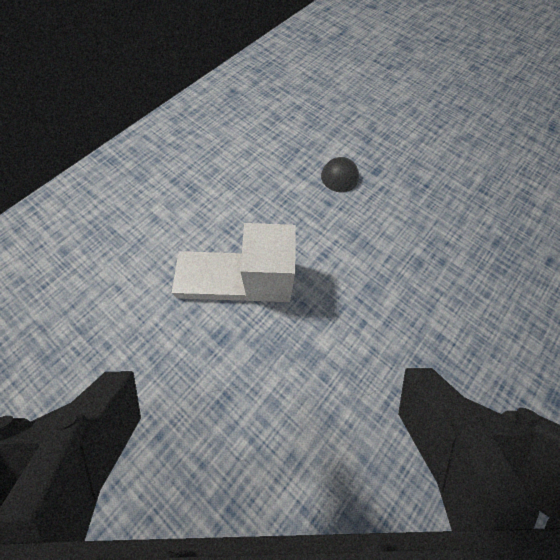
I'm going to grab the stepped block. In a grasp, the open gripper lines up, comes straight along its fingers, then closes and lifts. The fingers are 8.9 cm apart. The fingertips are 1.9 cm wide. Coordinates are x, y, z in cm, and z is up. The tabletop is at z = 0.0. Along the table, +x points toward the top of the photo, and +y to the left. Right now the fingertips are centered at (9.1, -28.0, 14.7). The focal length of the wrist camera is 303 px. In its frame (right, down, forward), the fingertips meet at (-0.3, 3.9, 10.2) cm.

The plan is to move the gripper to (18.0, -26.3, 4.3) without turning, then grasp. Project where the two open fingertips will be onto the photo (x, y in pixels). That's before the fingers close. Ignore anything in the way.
(191, 273) and (308, 273)

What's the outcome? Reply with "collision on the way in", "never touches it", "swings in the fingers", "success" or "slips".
success

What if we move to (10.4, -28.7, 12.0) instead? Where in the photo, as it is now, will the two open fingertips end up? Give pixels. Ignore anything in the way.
(185, 365) and (389, 363)

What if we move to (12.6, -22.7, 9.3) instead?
(91, 328) and (257, 326)

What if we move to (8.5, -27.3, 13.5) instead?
(128, 414) and (372, 410)
